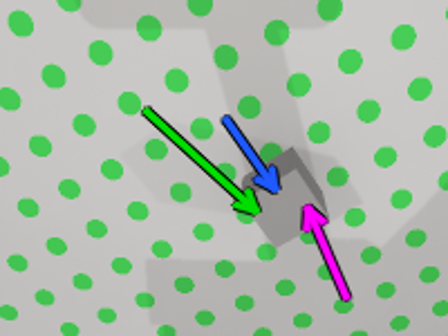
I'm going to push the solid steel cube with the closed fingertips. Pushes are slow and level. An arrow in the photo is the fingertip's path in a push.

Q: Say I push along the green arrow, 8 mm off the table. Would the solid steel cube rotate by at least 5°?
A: Yes.
